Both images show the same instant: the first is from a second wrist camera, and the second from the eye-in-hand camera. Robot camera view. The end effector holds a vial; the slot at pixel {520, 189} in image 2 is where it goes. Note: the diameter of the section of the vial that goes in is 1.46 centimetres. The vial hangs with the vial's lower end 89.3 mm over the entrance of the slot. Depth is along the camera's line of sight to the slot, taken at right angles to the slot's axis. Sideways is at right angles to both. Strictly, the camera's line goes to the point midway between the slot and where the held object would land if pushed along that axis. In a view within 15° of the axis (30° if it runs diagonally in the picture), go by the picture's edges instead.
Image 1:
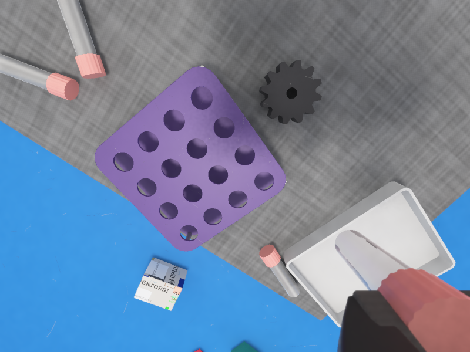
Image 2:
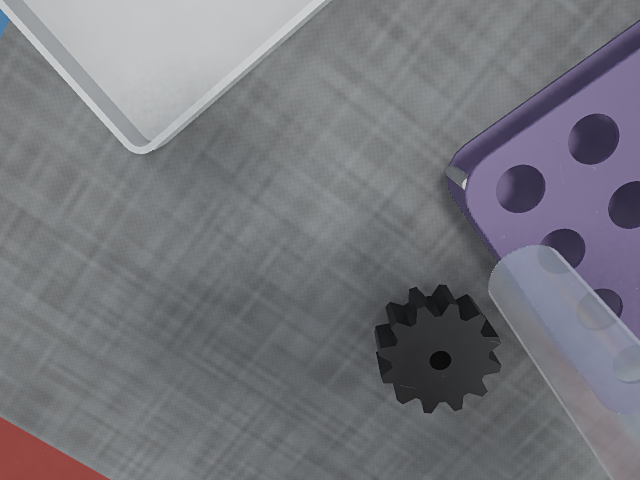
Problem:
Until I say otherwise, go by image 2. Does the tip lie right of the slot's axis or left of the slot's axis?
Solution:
Left
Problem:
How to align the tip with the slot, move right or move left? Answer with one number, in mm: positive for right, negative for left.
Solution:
31.0
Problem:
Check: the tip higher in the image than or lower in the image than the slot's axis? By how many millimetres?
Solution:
2.5 mm higher
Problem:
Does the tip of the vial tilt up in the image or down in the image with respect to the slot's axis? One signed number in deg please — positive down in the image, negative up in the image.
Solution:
-16
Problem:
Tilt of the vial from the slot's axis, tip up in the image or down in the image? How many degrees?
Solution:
16° up
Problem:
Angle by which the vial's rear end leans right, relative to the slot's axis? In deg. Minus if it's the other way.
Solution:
9
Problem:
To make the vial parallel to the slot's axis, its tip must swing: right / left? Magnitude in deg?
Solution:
9° right
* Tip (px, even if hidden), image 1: [350, 244]
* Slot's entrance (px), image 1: [264, 181]
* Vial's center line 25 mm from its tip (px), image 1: [372, 264]
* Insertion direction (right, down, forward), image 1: [0.00, -0.29, 0.96]
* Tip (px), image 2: [523, 274]
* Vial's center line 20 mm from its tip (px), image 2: [582, 350]
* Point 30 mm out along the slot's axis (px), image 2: [556, 210]
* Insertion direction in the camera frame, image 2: [0.00, -0.29, 0.96]
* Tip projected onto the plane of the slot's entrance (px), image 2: [431, 182]
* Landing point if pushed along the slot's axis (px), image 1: [300, 184]
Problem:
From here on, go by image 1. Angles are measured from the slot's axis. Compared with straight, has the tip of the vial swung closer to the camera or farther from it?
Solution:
farther
